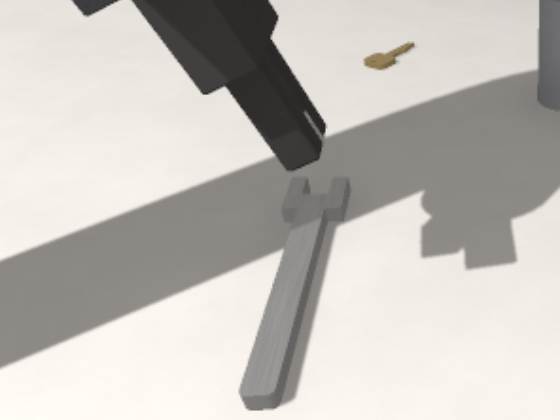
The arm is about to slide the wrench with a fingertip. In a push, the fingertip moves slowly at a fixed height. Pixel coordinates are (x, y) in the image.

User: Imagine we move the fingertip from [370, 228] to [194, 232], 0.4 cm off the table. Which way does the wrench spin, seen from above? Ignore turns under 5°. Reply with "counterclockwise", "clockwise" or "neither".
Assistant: counterclockwise
